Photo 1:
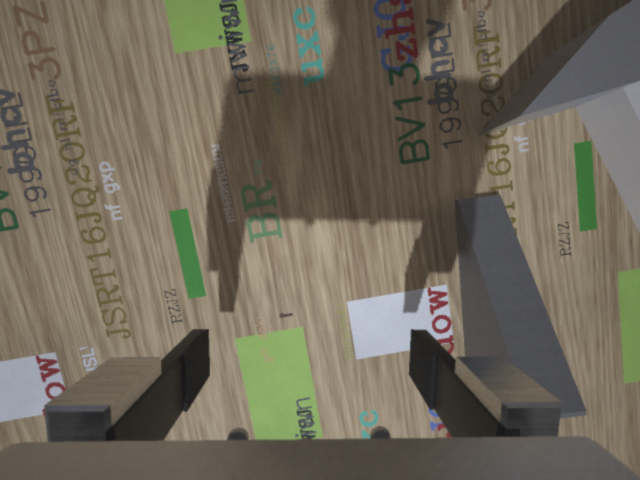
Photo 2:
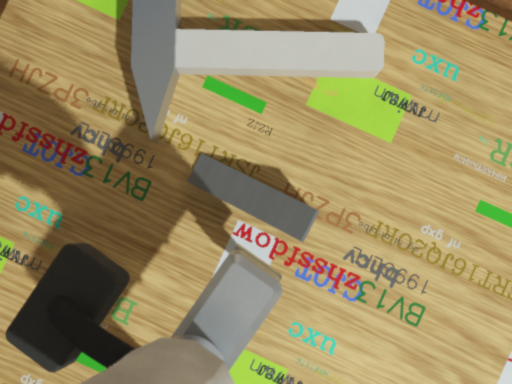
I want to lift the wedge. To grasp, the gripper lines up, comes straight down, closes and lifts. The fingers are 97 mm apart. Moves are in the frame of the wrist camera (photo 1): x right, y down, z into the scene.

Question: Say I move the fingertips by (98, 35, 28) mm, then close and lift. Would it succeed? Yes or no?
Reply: No
